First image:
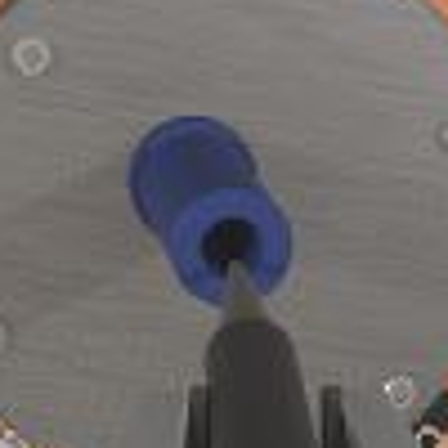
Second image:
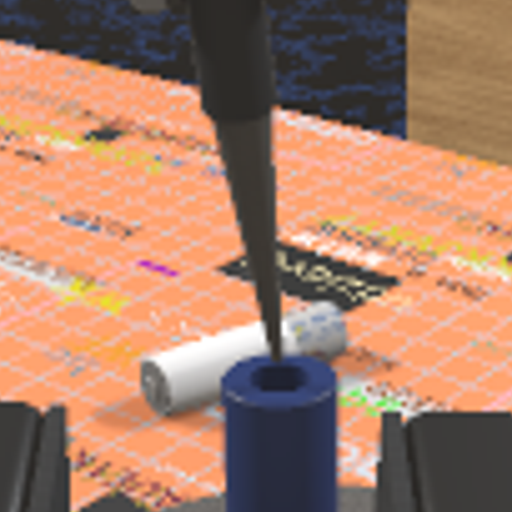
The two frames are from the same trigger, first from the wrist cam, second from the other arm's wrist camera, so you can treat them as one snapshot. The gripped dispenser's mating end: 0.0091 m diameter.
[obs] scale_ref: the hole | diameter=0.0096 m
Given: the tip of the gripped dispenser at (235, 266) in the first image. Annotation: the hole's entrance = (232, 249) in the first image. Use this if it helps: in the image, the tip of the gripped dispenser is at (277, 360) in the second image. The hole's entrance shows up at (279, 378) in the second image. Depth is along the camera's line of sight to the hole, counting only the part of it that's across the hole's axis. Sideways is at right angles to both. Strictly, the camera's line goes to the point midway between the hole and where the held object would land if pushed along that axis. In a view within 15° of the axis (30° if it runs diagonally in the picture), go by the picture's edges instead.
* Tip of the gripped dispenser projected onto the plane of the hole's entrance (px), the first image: (231, 259)
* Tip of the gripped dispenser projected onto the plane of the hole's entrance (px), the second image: (278, 382)
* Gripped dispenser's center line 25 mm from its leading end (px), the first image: (244, 319)
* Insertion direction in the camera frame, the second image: [0.01, 0.90, 0.44]
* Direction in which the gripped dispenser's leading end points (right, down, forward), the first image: [-0.06, -0.36, 0.93]
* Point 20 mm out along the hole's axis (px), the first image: (255, 288)
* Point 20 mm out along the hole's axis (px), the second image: (277, 261)
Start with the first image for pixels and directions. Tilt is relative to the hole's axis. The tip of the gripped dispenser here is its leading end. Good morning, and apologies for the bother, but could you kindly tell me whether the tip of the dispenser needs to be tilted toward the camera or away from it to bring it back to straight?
Toward
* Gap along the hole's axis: 4.0 mm
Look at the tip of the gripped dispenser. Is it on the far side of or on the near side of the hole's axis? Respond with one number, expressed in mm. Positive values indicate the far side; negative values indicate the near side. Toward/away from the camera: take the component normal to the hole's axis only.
1.3
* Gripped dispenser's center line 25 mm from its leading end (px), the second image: (255, 211)
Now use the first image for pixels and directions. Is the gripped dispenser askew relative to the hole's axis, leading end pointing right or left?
Right
